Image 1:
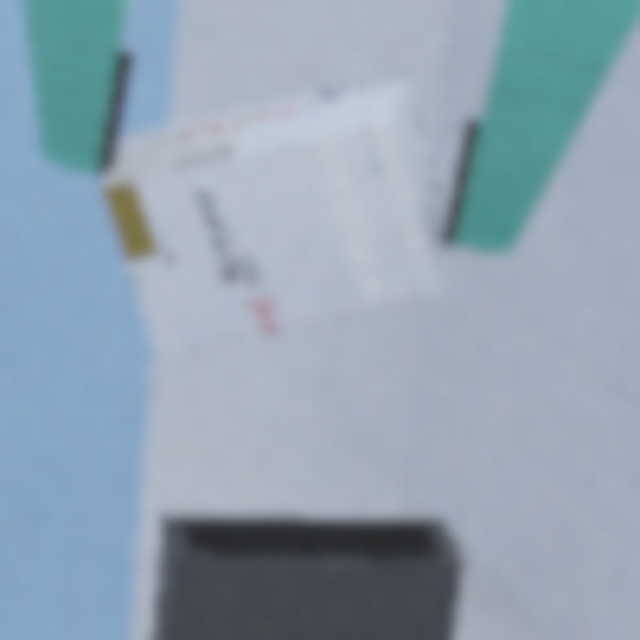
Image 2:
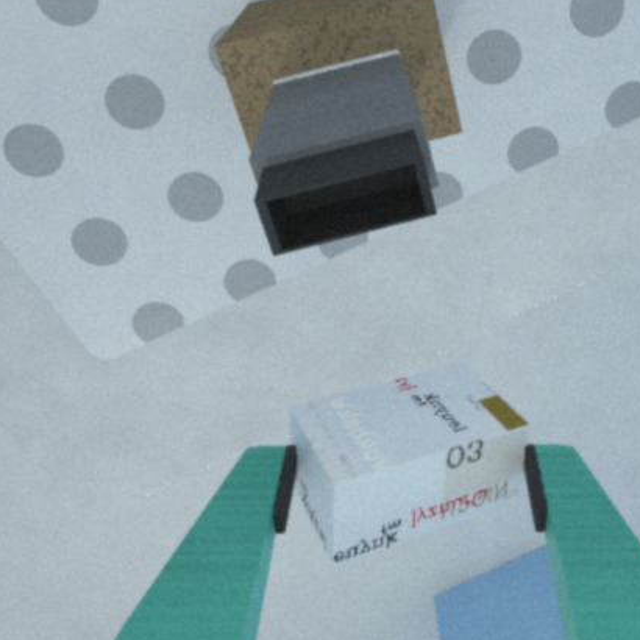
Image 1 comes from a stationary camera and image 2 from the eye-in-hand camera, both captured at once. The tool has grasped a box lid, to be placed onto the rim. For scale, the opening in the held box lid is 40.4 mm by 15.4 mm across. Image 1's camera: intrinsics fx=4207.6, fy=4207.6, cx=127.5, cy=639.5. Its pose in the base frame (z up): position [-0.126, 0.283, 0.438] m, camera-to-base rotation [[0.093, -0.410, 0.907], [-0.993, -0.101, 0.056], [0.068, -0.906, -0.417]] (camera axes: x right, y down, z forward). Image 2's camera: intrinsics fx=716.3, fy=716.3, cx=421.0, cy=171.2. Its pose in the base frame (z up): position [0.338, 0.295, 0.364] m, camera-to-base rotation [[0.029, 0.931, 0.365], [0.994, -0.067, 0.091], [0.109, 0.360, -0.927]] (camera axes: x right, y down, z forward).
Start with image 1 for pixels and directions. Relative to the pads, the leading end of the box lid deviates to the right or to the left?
right
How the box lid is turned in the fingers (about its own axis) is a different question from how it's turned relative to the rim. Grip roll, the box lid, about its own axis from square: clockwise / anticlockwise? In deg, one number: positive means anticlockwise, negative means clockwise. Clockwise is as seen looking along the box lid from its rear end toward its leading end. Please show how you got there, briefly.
Across its leading end, its midline runs from [167, 329] to [452, 267]
Square in the fingers, that would run from [166, 332] to [452, 265]
So it's rolled about 2° clockwise
Answer: -2
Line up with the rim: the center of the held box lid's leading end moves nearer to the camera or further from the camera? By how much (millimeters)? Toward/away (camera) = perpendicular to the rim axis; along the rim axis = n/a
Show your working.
Image 1: leading end at [308, 299], rim at [311, 538]
Image 2: leading end at [380, 417], rim at [347, 207]
Let g be the gap along the axis, d the offset away from image 1's camera, and s the offset to the right in image 1
s ≈ -3.5 mm
In image 1 it looks 34.5 mm out along the axis: 0.92 g + 0.39 d = 34.5
In image 2 it looks 48.7 mm out along the axis: 0.41 g + 0.91 d + 0.05 s = 48.7
Solving: g = 18.2 mm, d = 45.5 mm
Answer: 45.5 mm nearer
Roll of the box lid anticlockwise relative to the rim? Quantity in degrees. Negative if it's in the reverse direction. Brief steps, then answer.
Across its leading end, its midline runs from [167, 329] to [452, 267]
Matched to the rim, that would run from [166, 346] to [450, 251]
So it's rolled about 17° clockwise
Answer: -17
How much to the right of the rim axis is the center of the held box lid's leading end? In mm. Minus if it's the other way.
-3.5
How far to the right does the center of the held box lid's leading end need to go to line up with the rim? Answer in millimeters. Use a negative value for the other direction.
3.5
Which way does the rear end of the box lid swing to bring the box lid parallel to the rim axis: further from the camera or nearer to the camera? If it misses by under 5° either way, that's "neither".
neither
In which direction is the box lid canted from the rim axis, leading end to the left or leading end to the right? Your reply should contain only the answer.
right
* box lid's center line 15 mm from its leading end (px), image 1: [278, 206]
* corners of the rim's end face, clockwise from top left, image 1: [161, 513], [444, 519], [463, 563], [173, 556]
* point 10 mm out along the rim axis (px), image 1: [317, 470]
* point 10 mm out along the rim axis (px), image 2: [347, 226]
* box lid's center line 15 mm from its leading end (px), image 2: [409, 455]
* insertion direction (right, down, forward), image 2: [-0.11, -0.36, 0.93]
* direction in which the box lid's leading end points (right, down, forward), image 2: [-0.46, -0.25, 0.85]
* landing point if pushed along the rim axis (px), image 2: [376, 369]
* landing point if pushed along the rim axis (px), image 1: [297, 414]
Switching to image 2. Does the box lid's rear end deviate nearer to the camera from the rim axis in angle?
yes
